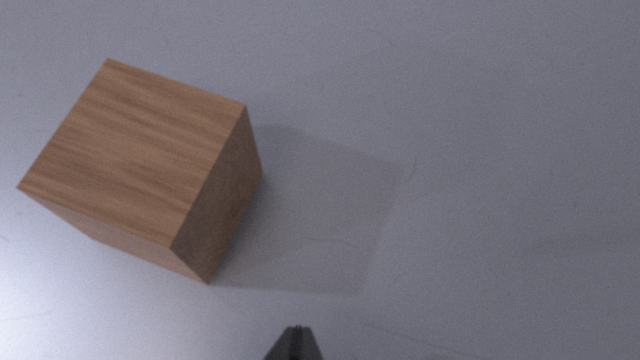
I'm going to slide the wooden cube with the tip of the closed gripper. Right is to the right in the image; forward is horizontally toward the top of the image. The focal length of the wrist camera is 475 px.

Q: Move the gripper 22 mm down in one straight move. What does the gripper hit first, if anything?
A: Nothing

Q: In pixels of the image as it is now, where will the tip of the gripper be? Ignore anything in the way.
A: [301, 339]
